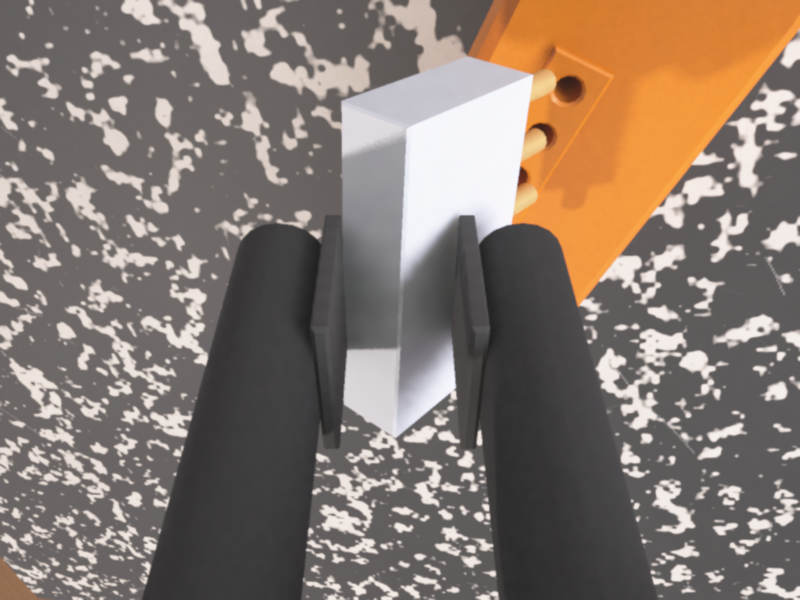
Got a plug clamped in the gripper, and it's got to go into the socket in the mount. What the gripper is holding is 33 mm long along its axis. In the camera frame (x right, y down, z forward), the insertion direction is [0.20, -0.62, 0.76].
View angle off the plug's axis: 38°

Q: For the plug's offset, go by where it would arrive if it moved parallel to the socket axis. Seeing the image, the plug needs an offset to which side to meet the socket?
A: The left
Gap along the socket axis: 11 mm

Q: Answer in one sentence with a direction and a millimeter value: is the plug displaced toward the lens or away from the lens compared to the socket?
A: It is displaced 4 mm toward the lens.

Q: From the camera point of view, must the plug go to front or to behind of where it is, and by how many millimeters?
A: To behind, 4 mm
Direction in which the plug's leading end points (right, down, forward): [0.65, -0.42, 0.64]
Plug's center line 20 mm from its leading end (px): (440, 246)

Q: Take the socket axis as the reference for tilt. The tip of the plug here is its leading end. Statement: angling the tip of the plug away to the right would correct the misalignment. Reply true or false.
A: false

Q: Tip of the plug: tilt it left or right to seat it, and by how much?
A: Left by 29°
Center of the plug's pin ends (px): (527, 193)
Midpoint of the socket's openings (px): (514, 178)

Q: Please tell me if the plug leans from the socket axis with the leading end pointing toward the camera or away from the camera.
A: Away

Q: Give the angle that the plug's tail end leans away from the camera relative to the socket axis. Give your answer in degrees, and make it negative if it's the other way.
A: -5

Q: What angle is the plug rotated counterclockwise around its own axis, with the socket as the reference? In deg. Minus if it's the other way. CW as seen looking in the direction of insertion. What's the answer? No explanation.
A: +22
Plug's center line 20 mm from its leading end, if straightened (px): (516, 279)
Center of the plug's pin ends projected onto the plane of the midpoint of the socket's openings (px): (532, 156)
